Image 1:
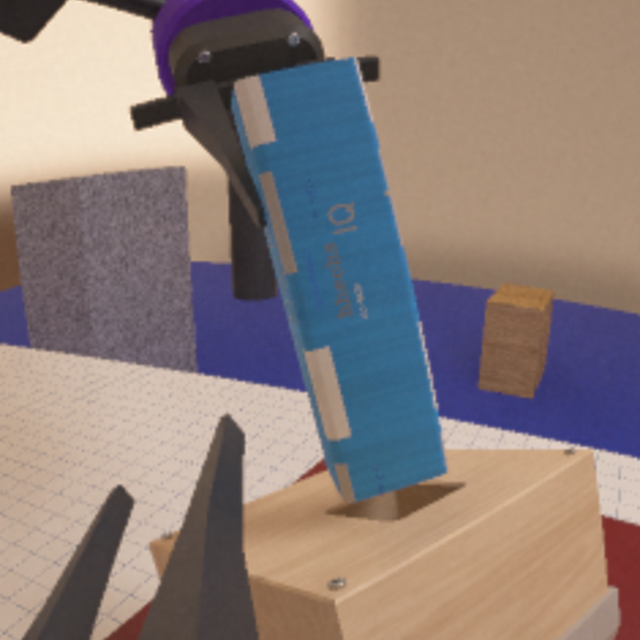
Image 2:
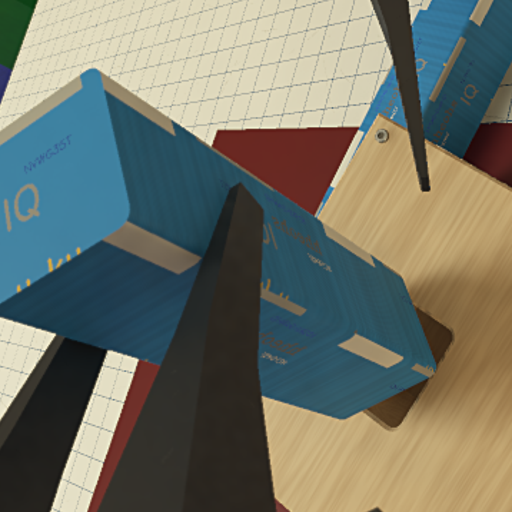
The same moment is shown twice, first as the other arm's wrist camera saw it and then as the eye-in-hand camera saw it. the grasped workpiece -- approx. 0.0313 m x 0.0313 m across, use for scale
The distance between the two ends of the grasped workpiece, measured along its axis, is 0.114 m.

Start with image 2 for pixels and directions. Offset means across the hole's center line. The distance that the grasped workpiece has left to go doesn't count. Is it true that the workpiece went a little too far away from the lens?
No
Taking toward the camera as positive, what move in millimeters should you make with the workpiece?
-0.8 mm
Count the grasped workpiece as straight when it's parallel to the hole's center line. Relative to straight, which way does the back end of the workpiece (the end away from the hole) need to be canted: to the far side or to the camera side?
Camera side
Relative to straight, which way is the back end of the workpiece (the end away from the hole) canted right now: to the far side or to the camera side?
Far side
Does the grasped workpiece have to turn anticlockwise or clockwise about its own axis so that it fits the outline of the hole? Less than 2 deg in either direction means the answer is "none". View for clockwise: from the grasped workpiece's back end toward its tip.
anticlockwise
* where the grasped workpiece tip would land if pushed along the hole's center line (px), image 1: [391, 499]
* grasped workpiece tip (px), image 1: [384, 469]
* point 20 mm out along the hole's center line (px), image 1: [381, 434]
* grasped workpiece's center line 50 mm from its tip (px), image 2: [266, 296]
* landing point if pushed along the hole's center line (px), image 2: [383, 347]
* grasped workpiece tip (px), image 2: [368, 345]
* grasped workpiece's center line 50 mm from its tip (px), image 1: [347, 306]
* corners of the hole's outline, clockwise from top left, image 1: [323, 512], [395, 480], [467, 483], [394, 521]
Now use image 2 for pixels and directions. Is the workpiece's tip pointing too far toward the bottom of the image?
Yes
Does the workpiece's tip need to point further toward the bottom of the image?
No
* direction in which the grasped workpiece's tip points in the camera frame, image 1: [0.24, 0.90, 0.37]
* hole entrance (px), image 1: [395, 498]
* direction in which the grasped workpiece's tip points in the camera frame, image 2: [0.45, 0.31, 0.84]
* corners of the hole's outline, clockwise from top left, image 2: [367, 273], [455, 334], [394, 432], [310, 367]
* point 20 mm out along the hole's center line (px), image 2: [348, 348]
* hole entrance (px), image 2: [380, 351]
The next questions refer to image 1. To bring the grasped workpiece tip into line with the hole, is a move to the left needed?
no
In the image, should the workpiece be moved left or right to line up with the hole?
Right
